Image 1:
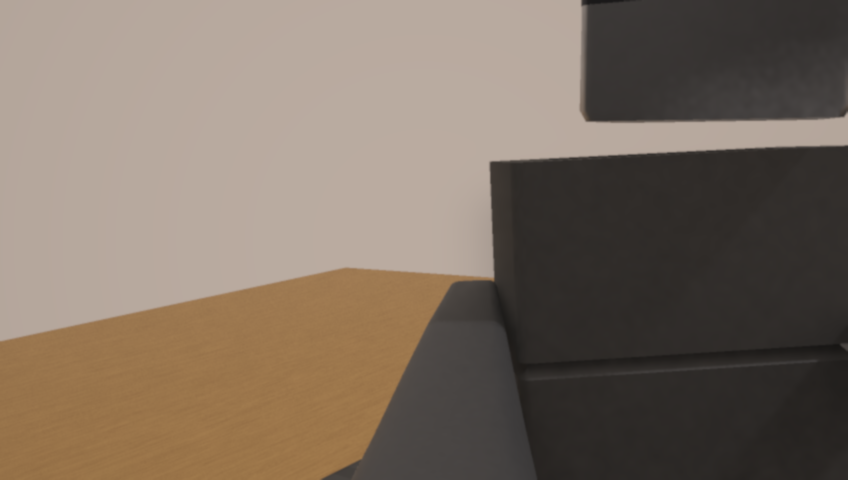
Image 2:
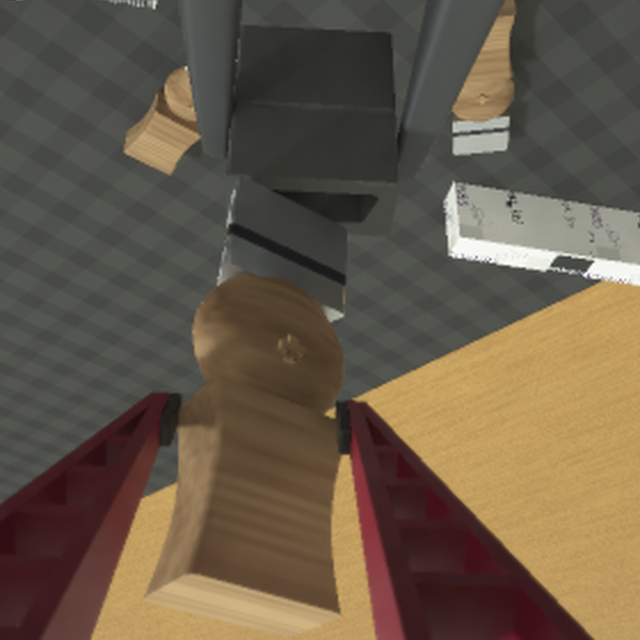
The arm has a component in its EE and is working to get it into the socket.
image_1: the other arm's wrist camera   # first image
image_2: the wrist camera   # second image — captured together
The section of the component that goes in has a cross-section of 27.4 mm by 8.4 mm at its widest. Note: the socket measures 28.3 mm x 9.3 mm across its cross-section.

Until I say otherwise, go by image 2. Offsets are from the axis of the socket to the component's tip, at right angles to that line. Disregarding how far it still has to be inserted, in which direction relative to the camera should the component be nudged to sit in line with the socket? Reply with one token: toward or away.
away

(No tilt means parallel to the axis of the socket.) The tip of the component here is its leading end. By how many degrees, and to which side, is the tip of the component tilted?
2.7° to the right

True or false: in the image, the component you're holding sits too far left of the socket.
True

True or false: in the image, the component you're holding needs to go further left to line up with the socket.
False

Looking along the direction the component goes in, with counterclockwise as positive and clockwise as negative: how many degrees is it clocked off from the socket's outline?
-30.3°

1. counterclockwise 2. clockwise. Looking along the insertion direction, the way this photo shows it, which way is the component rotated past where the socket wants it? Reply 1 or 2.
2
